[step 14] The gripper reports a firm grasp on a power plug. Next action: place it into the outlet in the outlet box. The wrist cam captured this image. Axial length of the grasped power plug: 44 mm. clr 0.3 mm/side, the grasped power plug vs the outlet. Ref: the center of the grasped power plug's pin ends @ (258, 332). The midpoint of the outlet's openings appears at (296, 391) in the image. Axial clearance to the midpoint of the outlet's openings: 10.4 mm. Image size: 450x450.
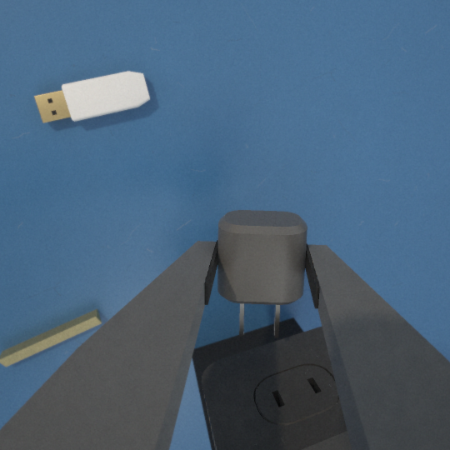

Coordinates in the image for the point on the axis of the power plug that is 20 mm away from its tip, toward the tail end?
(260, 282)
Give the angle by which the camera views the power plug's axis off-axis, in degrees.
56
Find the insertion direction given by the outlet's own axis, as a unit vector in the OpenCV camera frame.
[0.15, 0.97, 0.20]
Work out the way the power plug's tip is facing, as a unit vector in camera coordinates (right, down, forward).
[-0.03, 0.98, 0.20]
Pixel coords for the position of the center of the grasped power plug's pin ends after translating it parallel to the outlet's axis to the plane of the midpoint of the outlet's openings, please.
(263, 357)
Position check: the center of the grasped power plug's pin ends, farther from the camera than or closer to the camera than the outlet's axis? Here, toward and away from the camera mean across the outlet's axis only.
farther
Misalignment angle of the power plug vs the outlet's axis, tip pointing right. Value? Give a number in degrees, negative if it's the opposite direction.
-10
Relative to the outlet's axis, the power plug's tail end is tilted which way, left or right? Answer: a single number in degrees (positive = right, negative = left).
10
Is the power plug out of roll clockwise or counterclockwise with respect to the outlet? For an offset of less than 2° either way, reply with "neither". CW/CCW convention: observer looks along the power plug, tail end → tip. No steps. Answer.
clockwise
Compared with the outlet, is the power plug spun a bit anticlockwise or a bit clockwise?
clockwise
